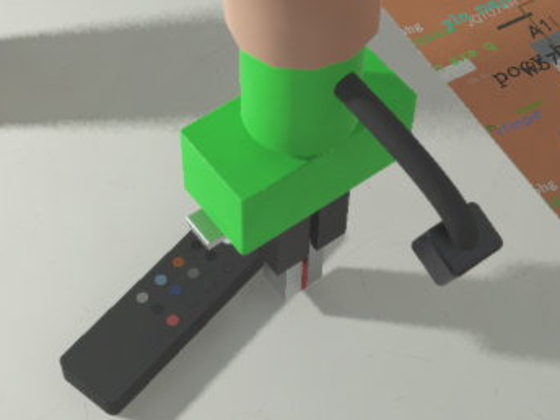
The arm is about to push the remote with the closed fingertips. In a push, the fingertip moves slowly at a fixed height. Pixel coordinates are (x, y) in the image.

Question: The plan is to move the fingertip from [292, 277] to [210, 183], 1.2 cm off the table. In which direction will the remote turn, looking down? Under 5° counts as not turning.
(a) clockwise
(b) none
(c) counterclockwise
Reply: c
